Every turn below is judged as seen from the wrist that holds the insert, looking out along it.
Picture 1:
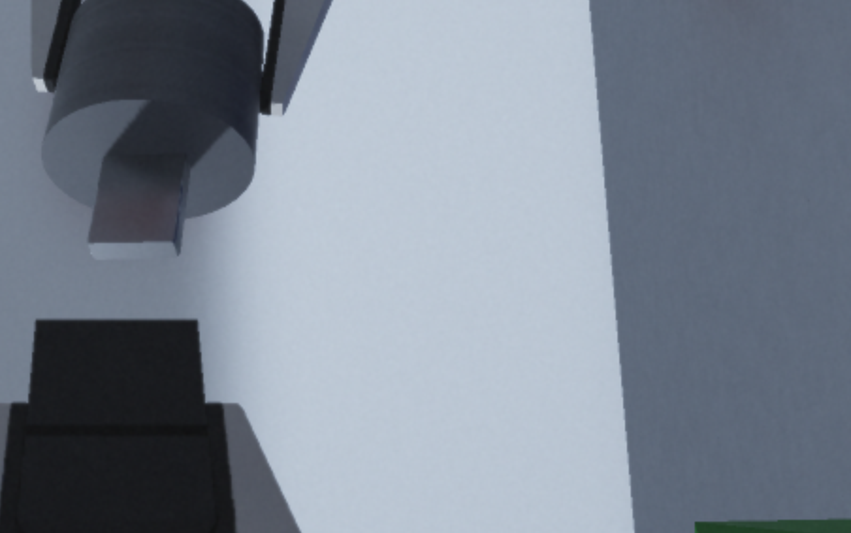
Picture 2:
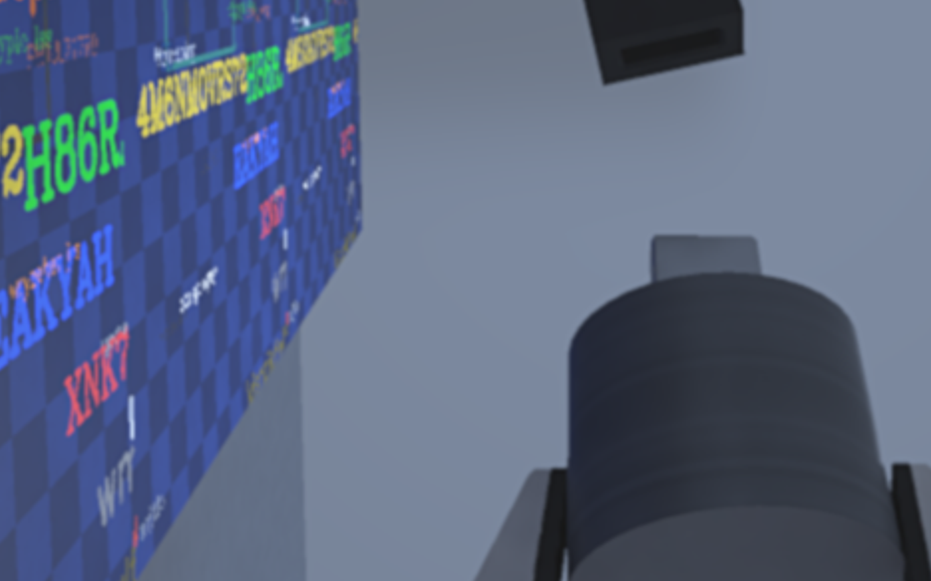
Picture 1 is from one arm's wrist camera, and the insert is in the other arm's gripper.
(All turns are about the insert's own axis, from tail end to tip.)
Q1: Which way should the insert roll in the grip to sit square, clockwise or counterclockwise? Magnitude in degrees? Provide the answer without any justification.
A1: Counterclockwise, 8°

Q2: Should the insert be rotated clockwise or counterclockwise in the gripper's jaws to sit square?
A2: Counterclockwise

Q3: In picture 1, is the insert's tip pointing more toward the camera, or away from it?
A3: Toward
